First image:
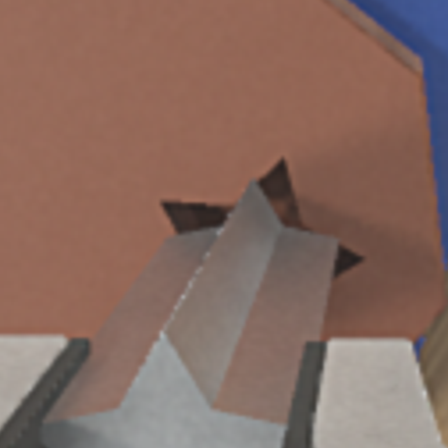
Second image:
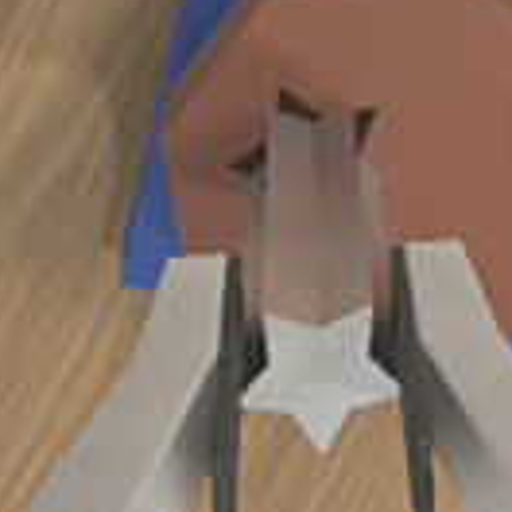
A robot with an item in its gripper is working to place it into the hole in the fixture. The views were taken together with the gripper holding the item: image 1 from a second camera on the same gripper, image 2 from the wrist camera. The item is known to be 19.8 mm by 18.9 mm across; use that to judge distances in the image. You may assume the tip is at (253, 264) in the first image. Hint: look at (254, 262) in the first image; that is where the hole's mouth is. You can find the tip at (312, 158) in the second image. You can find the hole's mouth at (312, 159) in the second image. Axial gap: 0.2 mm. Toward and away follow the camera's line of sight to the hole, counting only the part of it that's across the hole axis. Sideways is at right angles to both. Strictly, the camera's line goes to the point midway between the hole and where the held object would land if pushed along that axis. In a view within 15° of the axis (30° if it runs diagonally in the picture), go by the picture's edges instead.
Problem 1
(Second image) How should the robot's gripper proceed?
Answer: Roll the item 16 deg clockwise, as seen from its tail end. Then guide it straight in.
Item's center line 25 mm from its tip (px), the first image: (224, 333)
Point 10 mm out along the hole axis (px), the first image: (243, 286)
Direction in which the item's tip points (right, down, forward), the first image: [-0.01, -0.14, 0.99]
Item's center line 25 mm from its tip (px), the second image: (315, 239)
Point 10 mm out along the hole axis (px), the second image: (313, 189)
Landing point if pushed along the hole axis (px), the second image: (312, 157)
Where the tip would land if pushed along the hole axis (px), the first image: (253, 264)
